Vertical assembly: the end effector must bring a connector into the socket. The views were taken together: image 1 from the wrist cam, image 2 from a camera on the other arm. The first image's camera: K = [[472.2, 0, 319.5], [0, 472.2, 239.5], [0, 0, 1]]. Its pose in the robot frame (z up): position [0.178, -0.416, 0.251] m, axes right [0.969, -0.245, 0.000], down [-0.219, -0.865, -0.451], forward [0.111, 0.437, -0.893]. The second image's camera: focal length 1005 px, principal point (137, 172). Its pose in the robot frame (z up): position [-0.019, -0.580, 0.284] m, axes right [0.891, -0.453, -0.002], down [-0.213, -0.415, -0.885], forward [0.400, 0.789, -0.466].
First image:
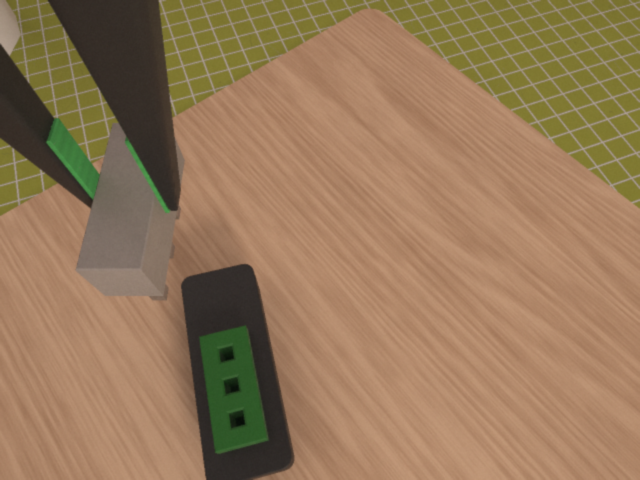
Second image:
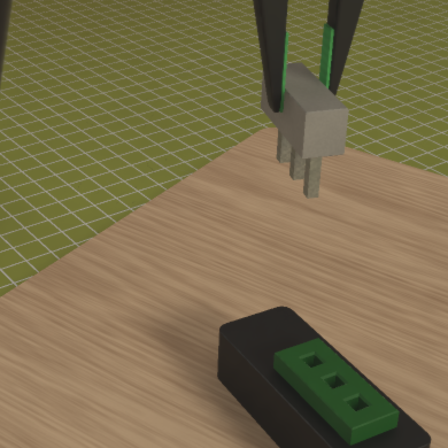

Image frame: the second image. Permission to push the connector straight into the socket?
Not yet. Turn the connector 14° counterclockwise, as seen from its rear end. Move the connector 18.0 mm right and 18.3 mm towards the camera. Then push it straight in.
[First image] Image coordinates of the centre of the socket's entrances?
(231, 385)
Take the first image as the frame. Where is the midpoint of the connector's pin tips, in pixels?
(167, 252)
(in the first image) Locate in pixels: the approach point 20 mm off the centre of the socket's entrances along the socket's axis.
(221, 374)
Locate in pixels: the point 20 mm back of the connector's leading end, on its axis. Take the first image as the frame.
(142, 215)
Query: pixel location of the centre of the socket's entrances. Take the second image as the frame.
(334, 380)
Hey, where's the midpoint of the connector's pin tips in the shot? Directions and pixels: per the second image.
(296, 177)
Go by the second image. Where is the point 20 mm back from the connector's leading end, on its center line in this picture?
(301, 119)
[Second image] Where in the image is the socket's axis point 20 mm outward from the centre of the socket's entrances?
(340, 330)
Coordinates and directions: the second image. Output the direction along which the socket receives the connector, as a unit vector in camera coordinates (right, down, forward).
[0.00, 0.88, 0.47]
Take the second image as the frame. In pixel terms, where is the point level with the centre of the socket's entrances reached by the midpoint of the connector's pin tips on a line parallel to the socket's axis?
(283, 339)
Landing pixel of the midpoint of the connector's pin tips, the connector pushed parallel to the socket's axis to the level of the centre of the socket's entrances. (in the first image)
(214, 321)
